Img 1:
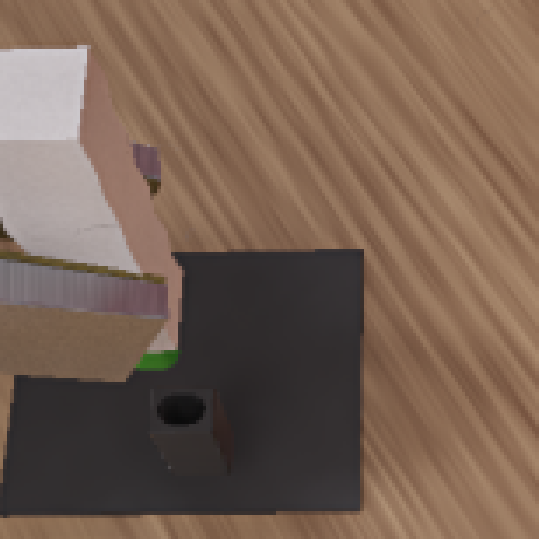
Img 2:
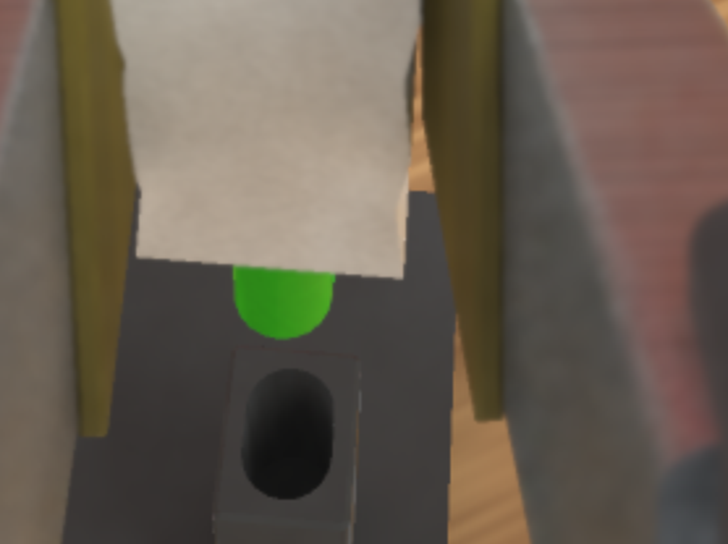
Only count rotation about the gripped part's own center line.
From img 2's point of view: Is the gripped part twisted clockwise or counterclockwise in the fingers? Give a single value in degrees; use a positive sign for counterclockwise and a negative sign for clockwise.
-7.0
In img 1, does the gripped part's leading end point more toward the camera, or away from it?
away
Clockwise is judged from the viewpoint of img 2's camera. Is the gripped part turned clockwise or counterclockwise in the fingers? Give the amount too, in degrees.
clockwise, 7.0°
